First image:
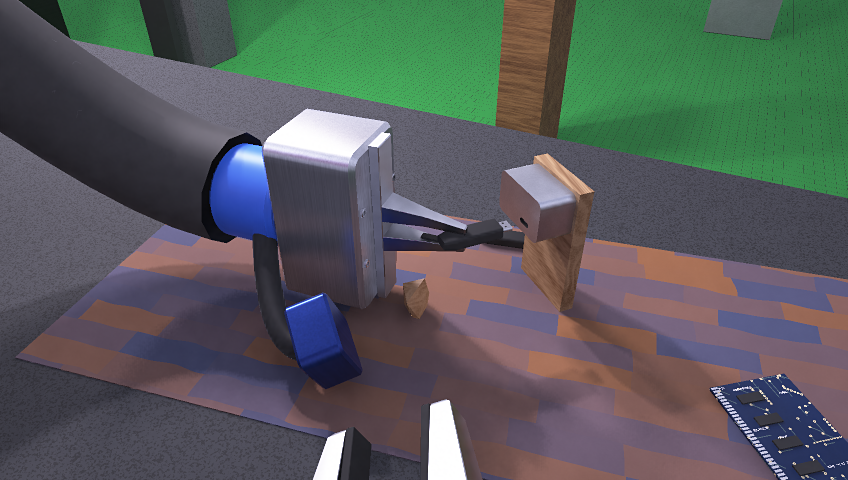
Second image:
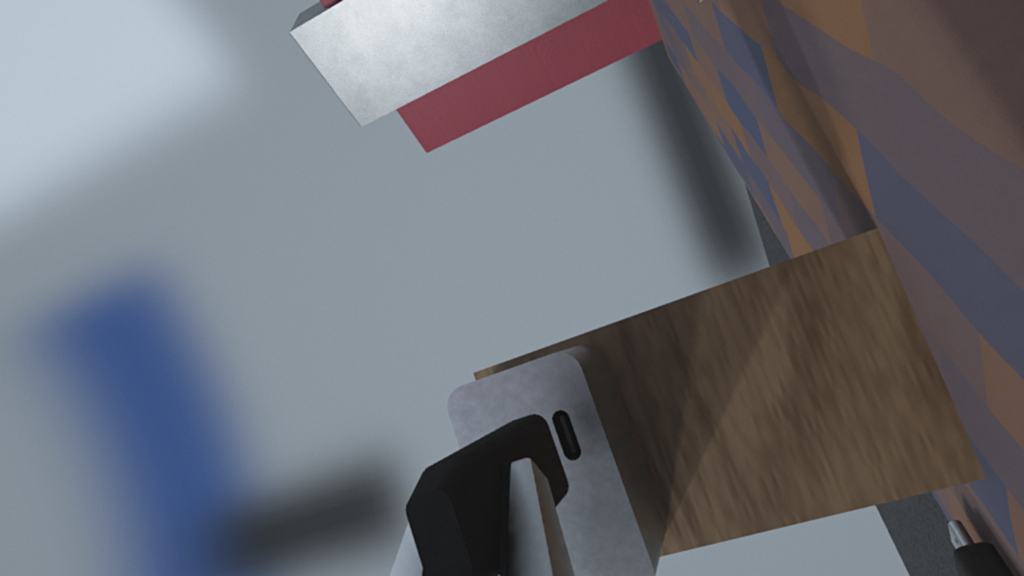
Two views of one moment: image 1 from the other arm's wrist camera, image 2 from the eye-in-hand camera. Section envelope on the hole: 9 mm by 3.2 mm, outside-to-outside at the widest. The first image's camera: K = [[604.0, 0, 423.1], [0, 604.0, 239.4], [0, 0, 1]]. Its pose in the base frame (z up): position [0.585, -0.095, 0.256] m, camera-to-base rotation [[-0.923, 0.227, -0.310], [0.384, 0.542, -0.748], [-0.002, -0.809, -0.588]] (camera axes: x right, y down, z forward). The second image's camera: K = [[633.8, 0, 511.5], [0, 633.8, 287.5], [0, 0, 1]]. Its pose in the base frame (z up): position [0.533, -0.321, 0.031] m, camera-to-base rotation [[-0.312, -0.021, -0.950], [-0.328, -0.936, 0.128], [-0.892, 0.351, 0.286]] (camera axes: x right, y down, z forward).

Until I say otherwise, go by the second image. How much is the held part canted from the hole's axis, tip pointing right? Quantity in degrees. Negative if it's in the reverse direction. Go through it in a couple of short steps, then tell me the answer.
Tip at (549, 448)
30 mm back along its center line: (482, 503)
If it were straight, that would be at (482, 505)
The difference has a component of 0.6 px left
At about 8.1 px/mm, that's 0.6 / 8.1 = 0.1 mm
Its back end leans asin(0.1 / 30) = 0° that way
=> 0
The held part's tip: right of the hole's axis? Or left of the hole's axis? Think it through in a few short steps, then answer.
Tip at (549, 448), hole at (566, 435)
Gap along the axis ≈ 9.6 mm
Pushed straight in, it lands at (563, 436)
Its miss has a component of 3.5 px left
Scale that way ≈ 5.58 px/mm
Offset = 3.5 / 5.58 = 0.6 mm
=> Left
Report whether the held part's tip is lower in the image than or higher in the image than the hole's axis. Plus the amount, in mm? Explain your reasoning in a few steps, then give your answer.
Tip at (549, 448), hole at (566, 435)
Gap along the axis ≈ 9.6 mm
Pushed straight in, it lands at (563, 436)
Its miss has a component of 1.5 px down in the image
Scale that way ≈ 5.73 px/mm
Offset = 1.5 / 5.73 = 0.3 mm
=> Lower, 0.3 mm
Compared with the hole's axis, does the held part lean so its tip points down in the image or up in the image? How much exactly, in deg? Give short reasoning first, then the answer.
Tip at (549, 448)
30 mm back along its center line: (482, 503)
If it were straight, that would be at (482, 505)
The difference has a component of 1.4 px up in the image
At about 8.67 px/mm, that's 1.4 / 8.67 = 0.2 mm
Its back end leans asin(0.2 / 30) = 0° that way
=> 0 deg
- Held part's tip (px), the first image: (509, 225)
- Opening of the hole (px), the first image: (524, 222)
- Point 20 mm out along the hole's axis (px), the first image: (492, 230)
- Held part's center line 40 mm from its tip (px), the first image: (444, 241)
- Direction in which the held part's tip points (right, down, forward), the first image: [0.92, -0.23, 0.31]
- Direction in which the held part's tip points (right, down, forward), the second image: [0.31, 0.03, 0.95]
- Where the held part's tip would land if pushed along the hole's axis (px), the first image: (524, 221)
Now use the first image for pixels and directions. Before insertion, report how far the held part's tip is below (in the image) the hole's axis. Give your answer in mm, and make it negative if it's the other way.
-0.6
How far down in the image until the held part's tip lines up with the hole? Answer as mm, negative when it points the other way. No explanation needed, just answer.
0.6
